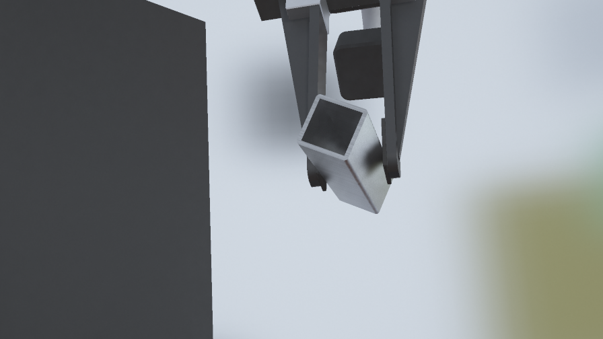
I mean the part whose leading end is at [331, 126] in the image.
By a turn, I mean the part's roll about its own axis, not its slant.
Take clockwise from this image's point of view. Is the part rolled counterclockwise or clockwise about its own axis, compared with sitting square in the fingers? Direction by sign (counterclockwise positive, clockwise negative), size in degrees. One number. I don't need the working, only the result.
-26.7
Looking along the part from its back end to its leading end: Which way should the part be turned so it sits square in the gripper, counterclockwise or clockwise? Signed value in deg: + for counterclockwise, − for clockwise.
-26.7
